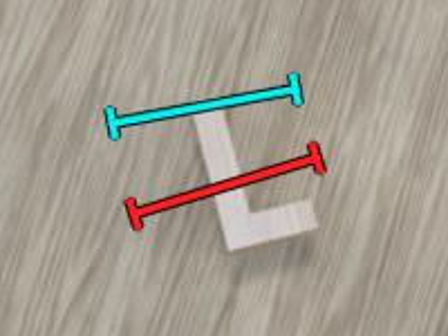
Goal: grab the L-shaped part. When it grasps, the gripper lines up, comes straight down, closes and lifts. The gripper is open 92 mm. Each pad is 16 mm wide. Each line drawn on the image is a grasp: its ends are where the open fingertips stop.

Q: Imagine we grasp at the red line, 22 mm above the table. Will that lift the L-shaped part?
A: Yes
